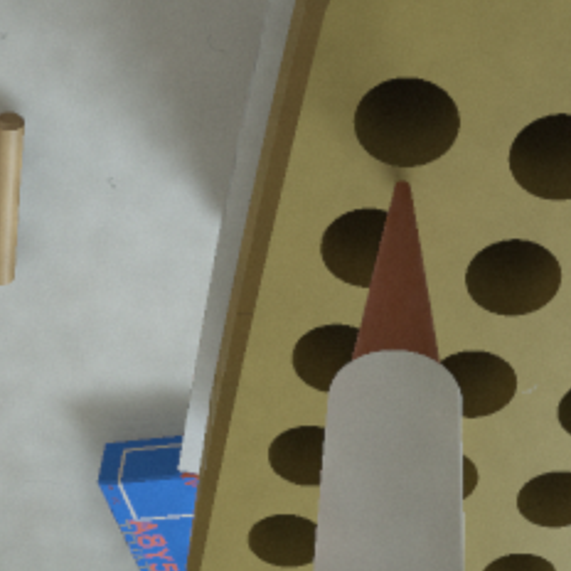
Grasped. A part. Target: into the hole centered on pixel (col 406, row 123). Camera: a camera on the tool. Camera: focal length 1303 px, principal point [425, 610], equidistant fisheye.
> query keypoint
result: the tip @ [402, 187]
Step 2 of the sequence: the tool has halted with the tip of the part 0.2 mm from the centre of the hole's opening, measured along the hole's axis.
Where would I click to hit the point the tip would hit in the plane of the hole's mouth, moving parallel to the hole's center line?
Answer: [402, 186]
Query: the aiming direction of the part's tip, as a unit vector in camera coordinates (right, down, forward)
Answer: [0.01, -0.78, 0.63]
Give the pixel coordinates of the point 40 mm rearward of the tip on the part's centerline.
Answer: [389, 550]
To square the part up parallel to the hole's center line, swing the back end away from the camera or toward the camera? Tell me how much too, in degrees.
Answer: 0°
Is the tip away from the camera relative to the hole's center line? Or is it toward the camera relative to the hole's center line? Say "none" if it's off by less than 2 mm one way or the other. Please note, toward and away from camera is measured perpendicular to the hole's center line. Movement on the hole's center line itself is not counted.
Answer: Away
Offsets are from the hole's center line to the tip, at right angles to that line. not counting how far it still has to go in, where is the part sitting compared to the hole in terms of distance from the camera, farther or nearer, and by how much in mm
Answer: farther, 6 mm
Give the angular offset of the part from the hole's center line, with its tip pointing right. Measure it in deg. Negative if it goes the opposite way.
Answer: 1
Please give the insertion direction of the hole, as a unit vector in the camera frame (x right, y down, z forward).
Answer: [-0.02, -0.78, 0.63]
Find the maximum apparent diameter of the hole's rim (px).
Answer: 106 px
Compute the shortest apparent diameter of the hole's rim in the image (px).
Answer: 89 px
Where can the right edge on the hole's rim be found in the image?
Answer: [460, 122]
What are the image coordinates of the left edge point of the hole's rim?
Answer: [353, 123]
